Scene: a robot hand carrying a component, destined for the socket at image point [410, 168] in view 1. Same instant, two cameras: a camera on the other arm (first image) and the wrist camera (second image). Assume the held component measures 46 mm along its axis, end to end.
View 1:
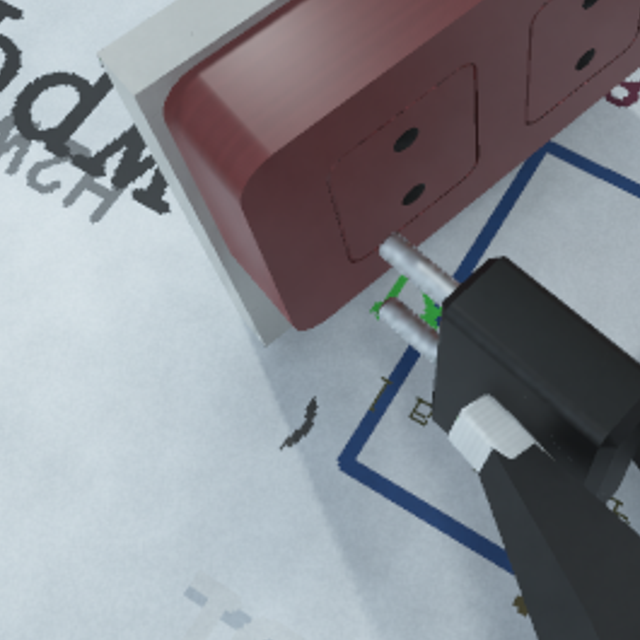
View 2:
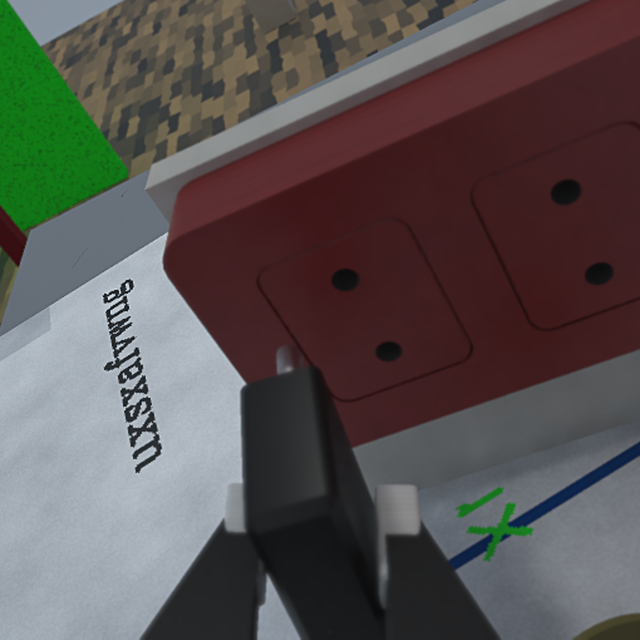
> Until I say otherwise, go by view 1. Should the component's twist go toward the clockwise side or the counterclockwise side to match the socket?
counterclockwise
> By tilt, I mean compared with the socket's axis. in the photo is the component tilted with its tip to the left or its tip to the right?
left
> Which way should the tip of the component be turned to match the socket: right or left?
Right
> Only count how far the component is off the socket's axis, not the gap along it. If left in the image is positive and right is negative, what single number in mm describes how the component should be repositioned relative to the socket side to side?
-14.5 mm
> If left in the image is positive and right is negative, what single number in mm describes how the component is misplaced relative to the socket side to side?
+14.5 mm
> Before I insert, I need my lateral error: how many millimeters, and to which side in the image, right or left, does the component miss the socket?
14.5 mm, left
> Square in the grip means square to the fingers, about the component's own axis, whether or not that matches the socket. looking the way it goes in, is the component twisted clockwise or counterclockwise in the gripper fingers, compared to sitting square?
counterclockwise
